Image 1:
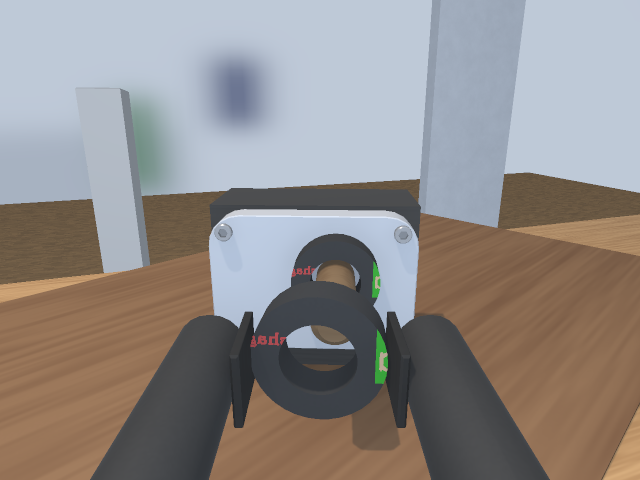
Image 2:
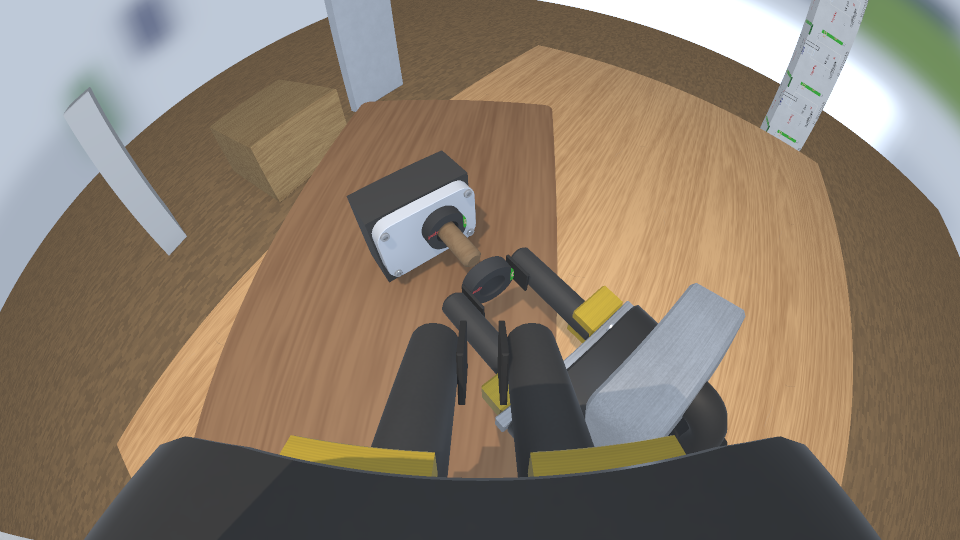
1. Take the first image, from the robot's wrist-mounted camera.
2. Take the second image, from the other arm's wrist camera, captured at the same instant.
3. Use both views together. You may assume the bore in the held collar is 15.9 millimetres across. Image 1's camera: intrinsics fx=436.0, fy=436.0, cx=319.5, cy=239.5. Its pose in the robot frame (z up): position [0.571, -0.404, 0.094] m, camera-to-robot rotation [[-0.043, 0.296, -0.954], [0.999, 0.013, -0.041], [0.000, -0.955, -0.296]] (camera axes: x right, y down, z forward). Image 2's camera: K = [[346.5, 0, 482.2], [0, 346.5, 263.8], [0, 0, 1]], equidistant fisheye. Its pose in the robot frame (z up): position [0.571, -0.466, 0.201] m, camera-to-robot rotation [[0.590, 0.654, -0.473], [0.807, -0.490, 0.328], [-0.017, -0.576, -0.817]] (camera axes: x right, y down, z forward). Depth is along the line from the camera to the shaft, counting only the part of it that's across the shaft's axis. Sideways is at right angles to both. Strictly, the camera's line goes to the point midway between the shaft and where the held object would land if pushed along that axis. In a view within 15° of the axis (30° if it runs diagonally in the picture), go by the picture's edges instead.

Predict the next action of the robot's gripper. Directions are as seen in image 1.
Tilt the held collar's tail end 4° to the right, pivoting on its leading end. Move the held collar 2.8 mm to the right and 4.1 mm away from the viewer. Then slide it straight on.
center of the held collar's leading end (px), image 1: [322, 339]
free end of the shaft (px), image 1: [334, 327]
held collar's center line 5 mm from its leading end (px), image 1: [319, 351]
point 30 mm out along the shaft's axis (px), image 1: [332, 406]
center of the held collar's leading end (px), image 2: [483, 274]
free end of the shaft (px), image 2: [474, 261]
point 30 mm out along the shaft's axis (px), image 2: [506, 297]
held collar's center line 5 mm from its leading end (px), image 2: [489, 281]
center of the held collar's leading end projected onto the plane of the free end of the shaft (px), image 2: [470, 259]
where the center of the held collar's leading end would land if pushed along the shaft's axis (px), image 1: [324, 312]
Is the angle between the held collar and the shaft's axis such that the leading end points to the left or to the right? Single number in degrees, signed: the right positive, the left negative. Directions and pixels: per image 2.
3
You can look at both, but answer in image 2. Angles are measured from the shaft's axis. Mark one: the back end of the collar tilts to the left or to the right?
left
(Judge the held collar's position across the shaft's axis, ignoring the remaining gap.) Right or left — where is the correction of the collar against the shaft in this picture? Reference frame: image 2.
Right
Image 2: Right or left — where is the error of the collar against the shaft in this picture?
Left
